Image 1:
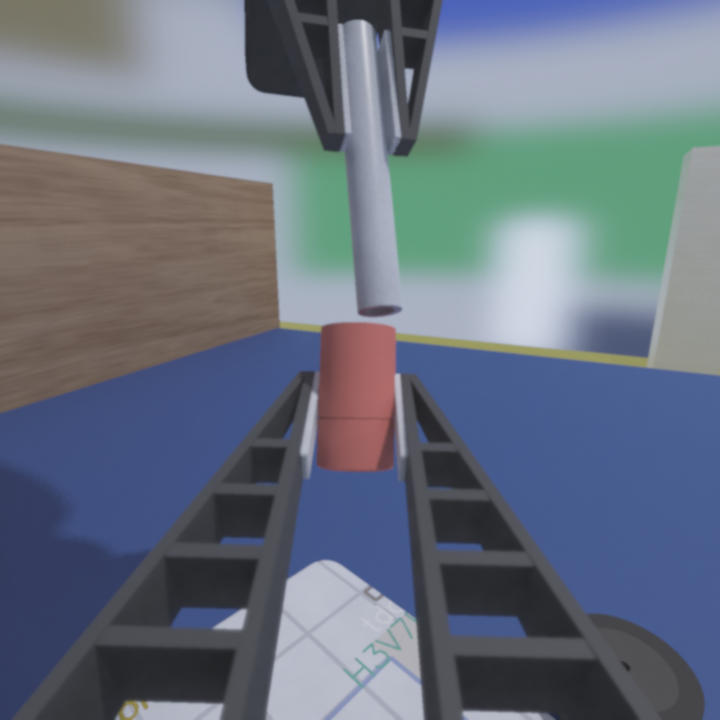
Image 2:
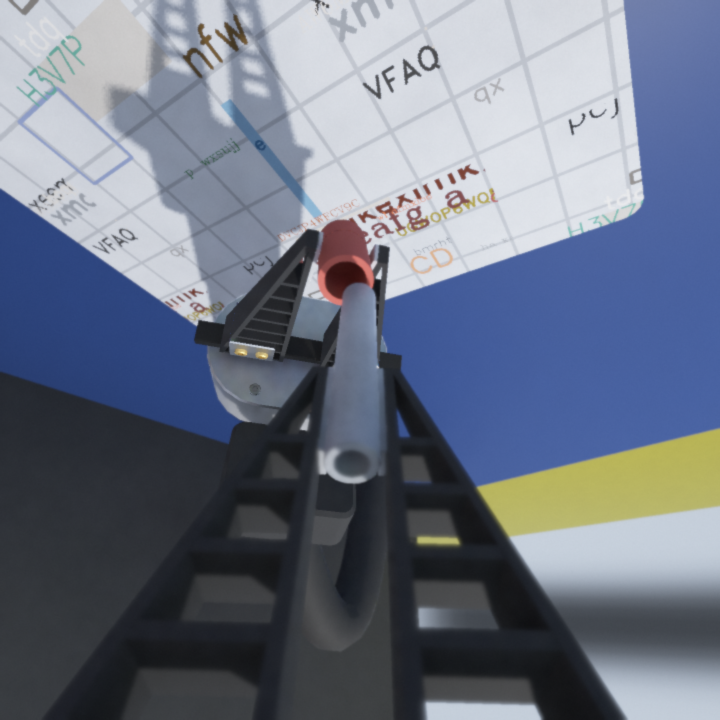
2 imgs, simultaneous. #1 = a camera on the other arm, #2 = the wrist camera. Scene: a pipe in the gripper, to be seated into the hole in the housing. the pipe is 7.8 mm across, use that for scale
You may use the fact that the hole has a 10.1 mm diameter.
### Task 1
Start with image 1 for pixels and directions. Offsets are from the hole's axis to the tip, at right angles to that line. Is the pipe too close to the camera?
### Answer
Yes.
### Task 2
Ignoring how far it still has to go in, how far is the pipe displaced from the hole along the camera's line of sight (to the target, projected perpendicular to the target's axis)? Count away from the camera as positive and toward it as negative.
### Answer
-2.3 mm
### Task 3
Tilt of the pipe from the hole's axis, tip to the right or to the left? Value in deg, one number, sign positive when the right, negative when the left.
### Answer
+6
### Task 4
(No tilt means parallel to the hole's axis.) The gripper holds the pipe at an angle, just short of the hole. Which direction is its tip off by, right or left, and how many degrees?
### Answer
Right, 6 degrees
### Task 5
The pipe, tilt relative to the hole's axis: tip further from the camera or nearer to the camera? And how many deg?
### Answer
3° nearer
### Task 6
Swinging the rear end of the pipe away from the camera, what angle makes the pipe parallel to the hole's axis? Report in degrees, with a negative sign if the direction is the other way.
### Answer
-3
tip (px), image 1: [379, 311]
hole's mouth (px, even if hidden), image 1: [358, 329]
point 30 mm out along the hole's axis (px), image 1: [362, 168]
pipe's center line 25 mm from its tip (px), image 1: [368, 178]
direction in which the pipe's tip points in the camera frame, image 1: [0.08, 0.98, -0.16]
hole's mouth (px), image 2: [345, 281]
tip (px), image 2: [358, 298]
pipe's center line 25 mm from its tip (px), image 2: [356, 352]
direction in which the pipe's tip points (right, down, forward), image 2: [0.02, -0.53, 0.85]
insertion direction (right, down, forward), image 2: [-0.07, -0.59, 0.80]
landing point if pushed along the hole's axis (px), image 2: [358, 292]
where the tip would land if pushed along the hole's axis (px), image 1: [379, 327]
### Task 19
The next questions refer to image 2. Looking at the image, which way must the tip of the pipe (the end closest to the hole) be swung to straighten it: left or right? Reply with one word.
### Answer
left
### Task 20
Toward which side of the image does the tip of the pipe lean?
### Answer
Right
